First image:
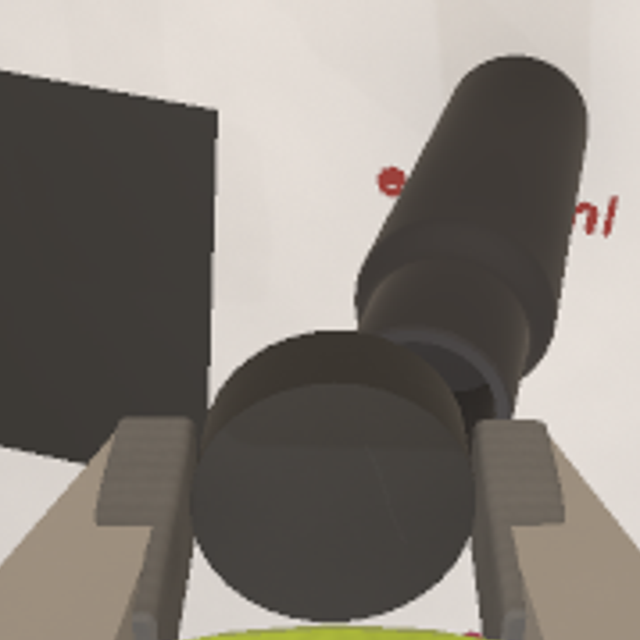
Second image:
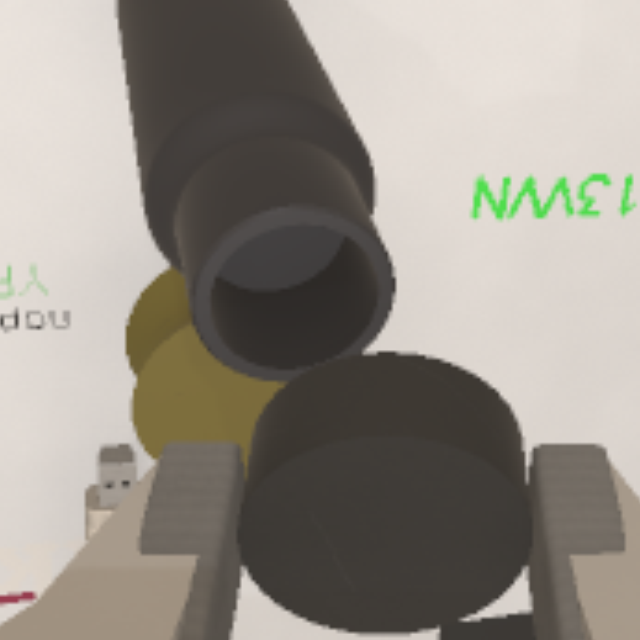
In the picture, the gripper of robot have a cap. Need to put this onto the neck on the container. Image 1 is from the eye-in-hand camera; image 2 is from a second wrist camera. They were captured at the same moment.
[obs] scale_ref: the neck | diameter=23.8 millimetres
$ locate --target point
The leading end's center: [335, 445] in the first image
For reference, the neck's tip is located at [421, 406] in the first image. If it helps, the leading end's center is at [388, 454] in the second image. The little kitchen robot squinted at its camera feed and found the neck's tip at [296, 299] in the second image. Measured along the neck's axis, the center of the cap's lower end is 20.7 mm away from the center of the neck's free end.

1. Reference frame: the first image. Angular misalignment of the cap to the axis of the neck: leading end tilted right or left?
left
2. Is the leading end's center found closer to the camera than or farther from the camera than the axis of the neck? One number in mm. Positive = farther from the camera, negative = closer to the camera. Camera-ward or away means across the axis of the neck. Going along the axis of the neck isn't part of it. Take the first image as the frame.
-6
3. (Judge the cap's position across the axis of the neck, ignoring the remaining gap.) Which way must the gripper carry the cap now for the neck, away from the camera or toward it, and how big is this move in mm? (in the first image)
Away from the camera, 6 mm.
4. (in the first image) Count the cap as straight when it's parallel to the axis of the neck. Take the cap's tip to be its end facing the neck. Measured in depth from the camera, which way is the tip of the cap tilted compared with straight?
Away from the camera
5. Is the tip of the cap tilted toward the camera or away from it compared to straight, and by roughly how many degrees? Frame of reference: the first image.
Away from the camera, 9.1°
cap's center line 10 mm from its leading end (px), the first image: [334, 496]
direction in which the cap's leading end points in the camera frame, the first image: [-0.08, -0.39, 0.92]
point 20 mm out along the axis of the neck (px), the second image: [329, 400]
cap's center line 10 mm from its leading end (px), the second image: [387, 525]
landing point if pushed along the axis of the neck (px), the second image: [348, 348]
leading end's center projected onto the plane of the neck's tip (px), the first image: [377, 350]
